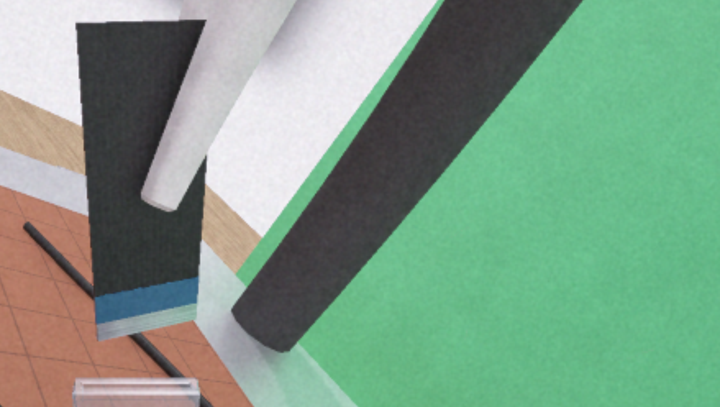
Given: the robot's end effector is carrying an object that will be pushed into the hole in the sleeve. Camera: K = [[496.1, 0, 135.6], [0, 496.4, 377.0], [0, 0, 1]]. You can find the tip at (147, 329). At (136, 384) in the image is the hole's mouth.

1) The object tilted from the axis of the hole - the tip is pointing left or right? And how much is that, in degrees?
Right, 1 degree
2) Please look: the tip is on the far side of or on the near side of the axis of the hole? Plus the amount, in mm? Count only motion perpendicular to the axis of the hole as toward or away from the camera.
Far side, 5.6 mm
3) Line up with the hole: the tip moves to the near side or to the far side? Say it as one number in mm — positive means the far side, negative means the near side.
-5.6
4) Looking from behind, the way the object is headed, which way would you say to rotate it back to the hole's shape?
Clockwise.
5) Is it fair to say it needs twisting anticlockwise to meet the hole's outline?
No
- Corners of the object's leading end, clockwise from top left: (96, 339), (194, 317), (196, 319), (98, 341)
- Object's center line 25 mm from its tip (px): (148, 210)
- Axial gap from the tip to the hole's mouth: 10.6 mm
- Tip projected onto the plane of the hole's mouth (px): (147, 369)
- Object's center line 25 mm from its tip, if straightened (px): (149, 209)
